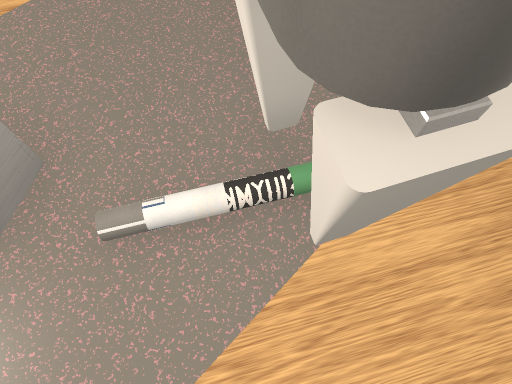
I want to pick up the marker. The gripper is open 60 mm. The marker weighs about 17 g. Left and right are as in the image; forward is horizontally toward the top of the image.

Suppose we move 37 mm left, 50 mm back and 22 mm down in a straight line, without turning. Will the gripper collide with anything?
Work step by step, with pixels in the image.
Path of the gripper's tip: [303, 174] to [231, 281]
Height above the table: 19 mm to -4 mm
After 33 mm, a finger hits the marker at [237, 180].
Answer: Yes
